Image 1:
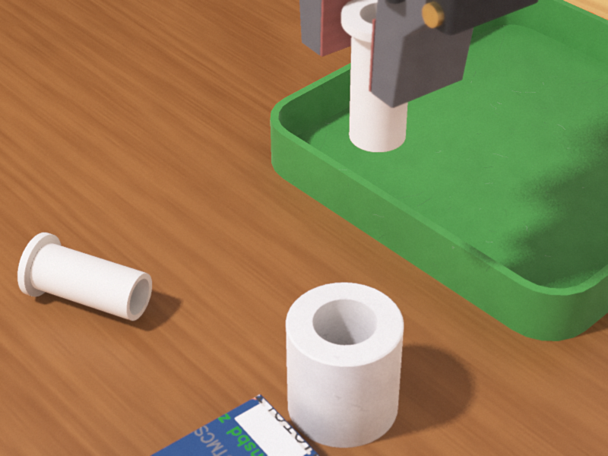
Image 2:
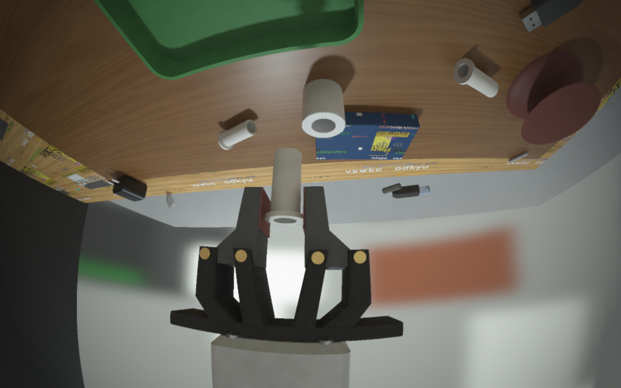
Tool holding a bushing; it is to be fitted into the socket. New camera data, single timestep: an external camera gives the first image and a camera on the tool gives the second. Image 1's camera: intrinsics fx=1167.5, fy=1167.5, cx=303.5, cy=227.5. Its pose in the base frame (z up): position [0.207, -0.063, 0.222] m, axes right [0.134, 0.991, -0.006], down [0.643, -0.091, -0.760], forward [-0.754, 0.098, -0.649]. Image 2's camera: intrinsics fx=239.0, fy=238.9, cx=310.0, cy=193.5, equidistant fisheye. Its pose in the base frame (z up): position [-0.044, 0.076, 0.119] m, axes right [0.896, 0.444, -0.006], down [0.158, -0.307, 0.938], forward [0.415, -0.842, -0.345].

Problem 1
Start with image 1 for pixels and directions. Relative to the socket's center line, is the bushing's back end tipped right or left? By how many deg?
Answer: 0°
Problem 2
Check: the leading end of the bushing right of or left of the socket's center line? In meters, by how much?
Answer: Right, 0.0061 m
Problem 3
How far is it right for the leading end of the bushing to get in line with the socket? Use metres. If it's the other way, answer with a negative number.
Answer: -0.0061
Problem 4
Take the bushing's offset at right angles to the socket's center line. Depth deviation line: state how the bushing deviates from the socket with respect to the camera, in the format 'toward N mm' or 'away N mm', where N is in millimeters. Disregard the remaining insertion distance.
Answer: away 28.2 mm
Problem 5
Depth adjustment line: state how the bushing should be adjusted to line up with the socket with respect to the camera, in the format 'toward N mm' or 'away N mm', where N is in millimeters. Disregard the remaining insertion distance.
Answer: toward 28.2 mm
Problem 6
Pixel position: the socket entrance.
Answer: (344, 321)
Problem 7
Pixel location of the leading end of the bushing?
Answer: (377, 135)
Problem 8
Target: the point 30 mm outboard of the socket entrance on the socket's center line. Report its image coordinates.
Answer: (347, 223)
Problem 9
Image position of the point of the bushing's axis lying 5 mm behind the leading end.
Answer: (378, 117)
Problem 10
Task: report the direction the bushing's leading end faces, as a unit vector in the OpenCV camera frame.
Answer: [0.01, 0.76, 0.65]
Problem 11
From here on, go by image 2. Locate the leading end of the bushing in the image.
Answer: (288, 154)
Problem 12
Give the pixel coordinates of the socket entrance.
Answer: (323, 126)
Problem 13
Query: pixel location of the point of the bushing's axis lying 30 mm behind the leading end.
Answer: (285, 216)
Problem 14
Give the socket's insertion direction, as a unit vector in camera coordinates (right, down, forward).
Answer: [0.01, -0.94, 0.35]
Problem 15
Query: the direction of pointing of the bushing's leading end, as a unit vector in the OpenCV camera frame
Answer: [0.01, -0.94, 0.35]
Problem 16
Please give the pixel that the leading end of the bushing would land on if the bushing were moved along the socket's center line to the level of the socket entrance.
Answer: (291, 102)
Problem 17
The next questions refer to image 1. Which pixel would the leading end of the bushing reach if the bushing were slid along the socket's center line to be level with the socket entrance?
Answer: (372, 243)
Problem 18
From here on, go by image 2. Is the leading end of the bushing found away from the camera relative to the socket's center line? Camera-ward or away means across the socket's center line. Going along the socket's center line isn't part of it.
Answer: No
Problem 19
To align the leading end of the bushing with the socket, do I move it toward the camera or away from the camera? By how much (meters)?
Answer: Away, 0.0217 m
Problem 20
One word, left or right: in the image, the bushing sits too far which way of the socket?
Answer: left
